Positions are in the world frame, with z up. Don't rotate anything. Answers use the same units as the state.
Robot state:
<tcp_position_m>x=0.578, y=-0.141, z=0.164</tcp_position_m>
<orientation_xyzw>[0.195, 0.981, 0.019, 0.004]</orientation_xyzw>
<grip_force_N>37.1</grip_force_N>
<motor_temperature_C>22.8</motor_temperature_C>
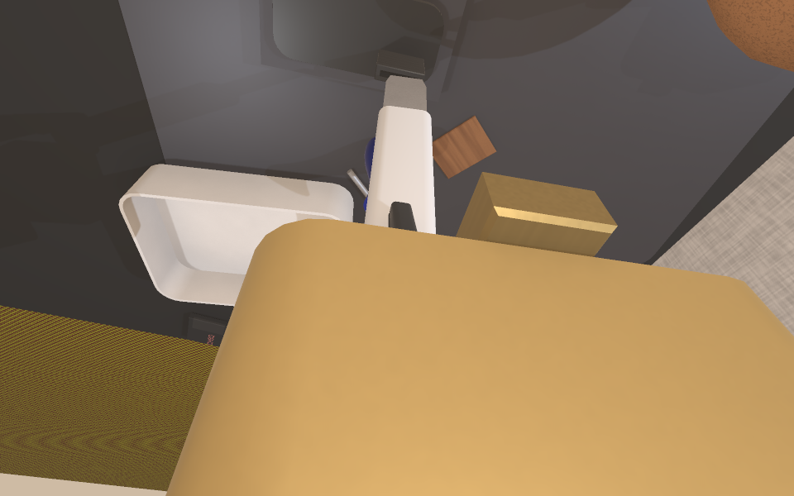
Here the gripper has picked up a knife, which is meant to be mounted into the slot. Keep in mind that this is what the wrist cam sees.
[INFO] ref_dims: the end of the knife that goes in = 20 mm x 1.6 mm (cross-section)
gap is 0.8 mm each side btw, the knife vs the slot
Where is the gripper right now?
x=0.578, y=-0.141, z=0.164
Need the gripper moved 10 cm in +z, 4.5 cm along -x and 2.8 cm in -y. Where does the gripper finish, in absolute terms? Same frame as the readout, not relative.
x=0.533, y=-0.169, z=0.264
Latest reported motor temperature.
22.8 C
